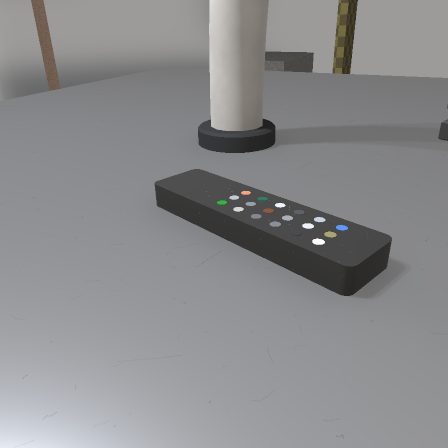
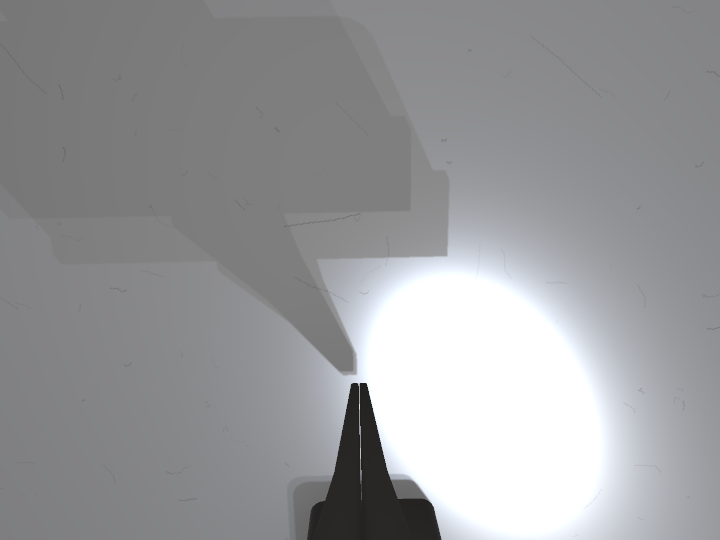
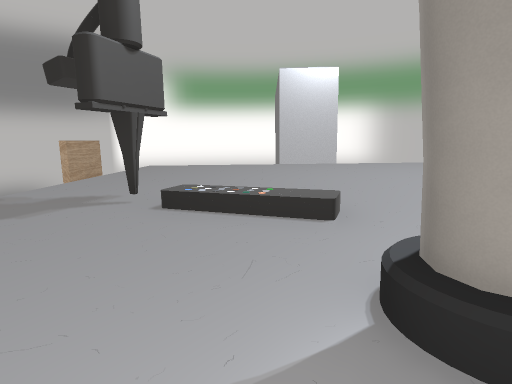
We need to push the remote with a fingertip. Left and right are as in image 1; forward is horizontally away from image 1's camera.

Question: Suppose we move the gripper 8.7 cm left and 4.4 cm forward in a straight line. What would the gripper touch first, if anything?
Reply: The remote
